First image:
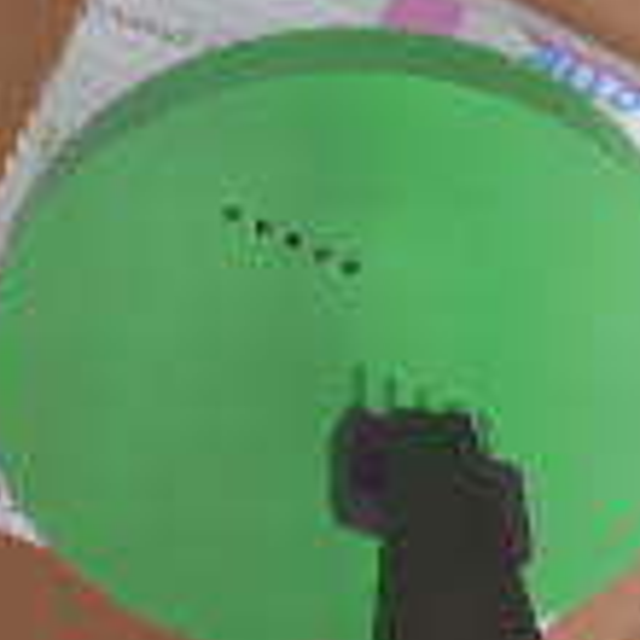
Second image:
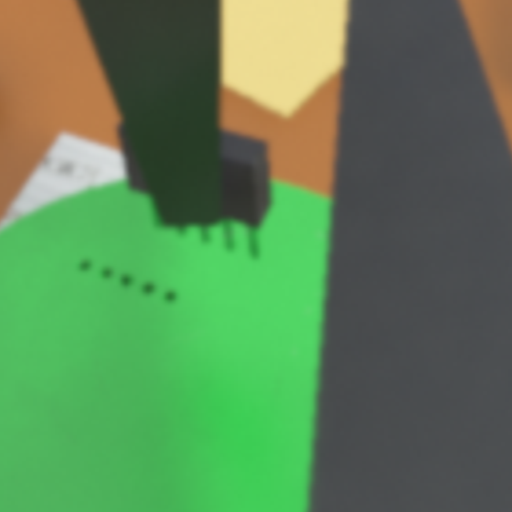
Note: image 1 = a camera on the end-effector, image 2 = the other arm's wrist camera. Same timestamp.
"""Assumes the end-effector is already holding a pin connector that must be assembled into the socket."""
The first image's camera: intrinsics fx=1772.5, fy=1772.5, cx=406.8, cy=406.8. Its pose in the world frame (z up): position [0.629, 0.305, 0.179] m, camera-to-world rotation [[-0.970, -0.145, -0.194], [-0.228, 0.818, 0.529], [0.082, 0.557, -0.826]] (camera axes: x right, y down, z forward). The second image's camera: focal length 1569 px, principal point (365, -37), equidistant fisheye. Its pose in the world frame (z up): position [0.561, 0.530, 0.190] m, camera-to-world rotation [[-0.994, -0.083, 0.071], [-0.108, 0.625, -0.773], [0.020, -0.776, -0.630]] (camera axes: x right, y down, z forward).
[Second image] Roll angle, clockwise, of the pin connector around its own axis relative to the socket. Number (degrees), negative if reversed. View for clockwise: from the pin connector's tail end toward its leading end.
-2
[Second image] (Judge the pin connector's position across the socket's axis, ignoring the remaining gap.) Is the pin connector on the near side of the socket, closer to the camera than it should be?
Yes
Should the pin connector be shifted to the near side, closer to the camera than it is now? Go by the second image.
No
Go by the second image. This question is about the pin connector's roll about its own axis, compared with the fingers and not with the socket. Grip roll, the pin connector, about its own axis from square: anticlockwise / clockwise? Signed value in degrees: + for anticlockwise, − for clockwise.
-25
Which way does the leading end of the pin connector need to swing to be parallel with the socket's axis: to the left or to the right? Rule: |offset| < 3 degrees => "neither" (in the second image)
neither
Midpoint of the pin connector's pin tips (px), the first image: (421, 393)
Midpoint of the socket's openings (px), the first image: (292, 241)
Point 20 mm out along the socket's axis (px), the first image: (291, 354)
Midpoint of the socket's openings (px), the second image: (126, 280)
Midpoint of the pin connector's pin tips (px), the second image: (206, 240)
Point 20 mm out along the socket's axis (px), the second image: (107, 194)
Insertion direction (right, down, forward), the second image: [0.01, 0.73, 0.69]
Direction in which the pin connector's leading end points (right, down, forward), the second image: [0.01, 0.73, 0.69]
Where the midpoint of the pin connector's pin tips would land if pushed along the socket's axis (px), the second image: (217, 313)
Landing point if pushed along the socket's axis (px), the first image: (413, 295)
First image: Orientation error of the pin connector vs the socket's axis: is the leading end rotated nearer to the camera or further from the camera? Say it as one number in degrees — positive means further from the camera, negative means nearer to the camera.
0
